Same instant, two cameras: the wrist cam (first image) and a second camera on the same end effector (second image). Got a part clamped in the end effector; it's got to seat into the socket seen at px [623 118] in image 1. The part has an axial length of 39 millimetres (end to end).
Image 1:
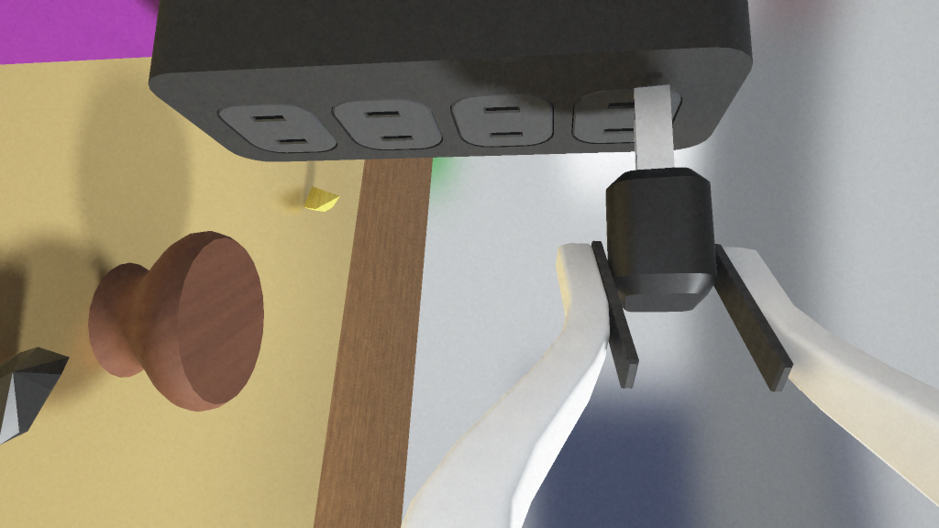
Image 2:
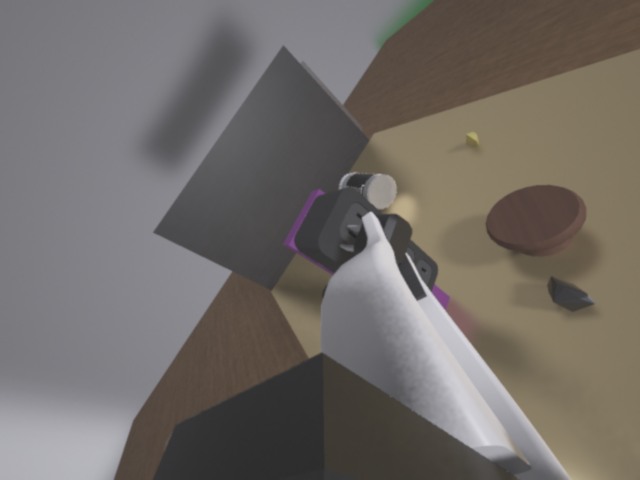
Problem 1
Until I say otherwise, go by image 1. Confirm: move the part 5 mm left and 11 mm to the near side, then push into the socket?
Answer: No. That move goes the wrong way. Swing the part's rear end 2° to the far side, pivoting on its tip. Roll it 6° clockwise, as seen from its rear end. Shift the part 5 mm left and 11 mm to the far side. Then guide it straight in.

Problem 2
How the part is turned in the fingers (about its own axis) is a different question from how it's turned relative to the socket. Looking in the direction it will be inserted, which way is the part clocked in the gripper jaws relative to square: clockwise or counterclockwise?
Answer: Counterclockwise

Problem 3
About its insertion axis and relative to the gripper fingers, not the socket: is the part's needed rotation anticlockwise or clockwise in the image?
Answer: clockwise
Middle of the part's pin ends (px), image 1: (650, 103)
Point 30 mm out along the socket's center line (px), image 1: (628, 256)
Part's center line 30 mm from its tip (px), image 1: (658, 252)
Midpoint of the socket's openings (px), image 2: (356, 225)
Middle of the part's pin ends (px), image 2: (347, 237)
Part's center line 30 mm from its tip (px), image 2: (384, 240)
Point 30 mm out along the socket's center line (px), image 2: (394, 223)
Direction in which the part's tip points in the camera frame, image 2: [-0.51, -0.05, 0.86]
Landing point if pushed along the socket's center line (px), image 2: (345, 237)
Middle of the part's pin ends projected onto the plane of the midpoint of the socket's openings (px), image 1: (649, 93)
